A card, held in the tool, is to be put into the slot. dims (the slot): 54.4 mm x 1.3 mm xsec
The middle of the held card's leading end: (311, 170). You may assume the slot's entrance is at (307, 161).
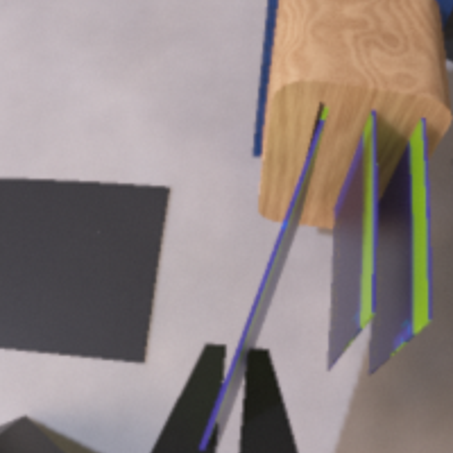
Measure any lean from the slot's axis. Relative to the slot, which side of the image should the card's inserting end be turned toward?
Left

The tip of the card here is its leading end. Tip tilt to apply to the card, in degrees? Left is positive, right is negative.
+14.3°

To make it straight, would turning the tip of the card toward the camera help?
Yes

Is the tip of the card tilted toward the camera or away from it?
away

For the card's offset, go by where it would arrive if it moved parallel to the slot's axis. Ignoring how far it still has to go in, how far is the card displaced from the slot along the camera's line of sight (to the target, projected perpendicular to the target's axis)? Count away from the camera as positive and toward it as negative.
-10.6 mm

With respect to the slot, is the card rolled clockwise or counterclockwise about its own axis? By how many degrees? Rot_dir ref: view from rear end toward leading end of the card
Counterclockwise, 0.6°
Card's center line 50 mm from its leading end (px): (246, 350)
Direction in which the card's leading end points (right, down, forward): [0.34, -0.92, 0.21]
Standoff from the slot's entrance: 9.4 mm
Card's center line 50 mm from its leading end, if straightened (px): (301, 363)
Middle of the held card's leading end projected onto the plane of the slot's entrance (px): (312, 139)
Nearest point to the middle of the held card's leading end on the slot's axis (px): (306, 190)
